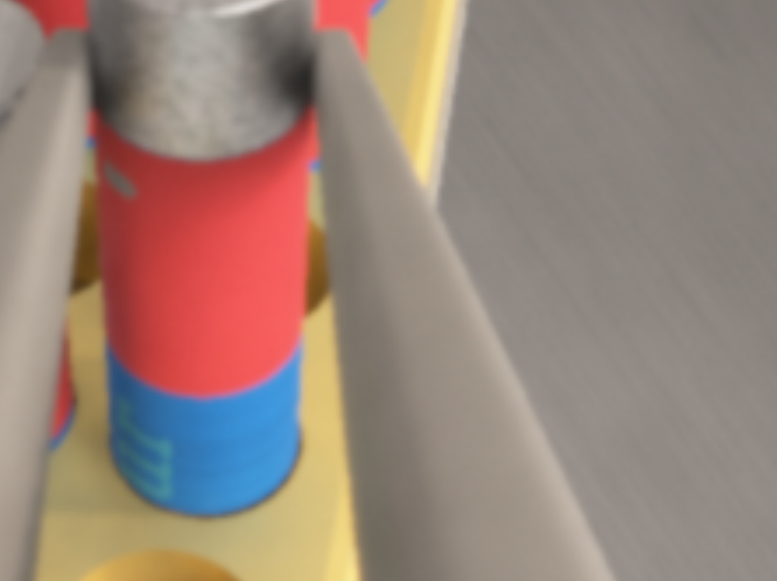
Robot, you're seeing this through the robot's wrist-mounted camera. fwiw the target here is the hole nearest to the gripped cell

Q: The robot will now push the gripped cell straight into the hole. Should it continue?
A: Yes. It's lined up and straight, so guide it straight in.
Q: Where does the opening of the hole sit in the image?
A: (205, 438)
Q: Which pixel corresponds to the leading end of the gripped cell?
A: (204, 438)
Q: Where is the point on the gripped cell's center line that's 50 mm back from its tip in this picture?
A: (201, 69)
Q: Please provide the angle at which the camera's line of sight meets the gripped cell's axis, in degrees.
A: 36.4 degrees
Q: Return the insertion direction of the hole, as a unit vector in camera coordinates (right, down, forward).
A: [0.00, 0.71, 0.70]
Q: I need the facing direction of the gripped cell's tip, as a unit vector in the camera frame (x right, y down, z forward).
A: [0.00, 0.71, 0.71]
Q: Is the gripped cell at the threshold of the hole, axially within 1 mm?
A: yes
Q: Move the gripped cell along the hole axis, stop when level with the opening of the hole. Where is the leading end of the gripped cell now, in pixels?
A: (204, 439)
